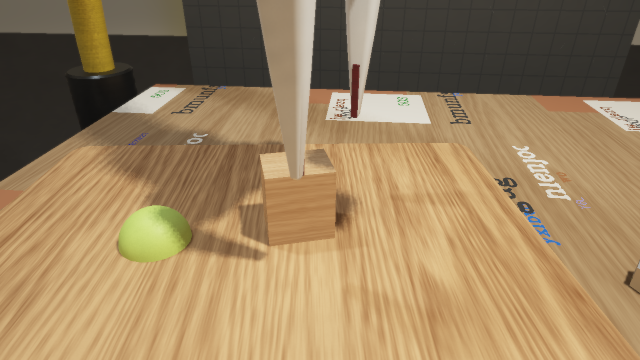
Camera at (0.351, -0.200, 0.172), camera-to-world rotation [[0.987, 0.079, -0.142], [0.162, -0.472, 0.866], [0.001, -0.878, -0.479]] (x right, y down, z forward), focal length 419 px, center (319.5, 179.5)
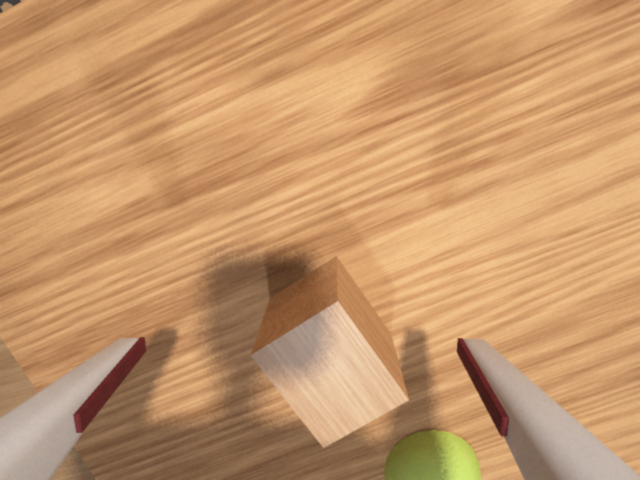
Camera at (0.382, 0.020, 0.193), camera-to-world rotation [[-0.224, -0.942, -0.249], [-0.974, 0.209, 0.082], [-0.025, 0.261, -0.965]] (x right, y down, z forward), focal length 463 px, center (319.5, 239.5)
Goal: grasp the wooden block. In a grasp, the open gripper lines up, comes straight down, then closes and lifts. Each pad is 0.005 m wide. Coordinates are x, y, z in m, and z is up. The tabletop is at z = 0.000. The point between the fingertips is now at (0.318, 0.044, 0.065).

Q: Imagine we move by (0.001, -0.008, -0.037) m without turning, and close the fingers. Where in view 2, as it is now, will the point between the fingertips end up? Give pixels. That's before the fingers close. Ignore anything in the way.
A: (325, 290)

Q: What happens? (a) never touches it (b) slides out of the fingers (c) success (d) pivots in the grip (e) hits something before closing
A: b

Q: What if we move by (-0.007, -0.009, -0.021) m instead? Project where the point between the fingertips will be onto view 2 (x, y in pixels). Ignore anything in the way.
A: (334, 328)

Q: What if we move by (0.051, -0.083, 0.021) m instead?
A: (607, 110)
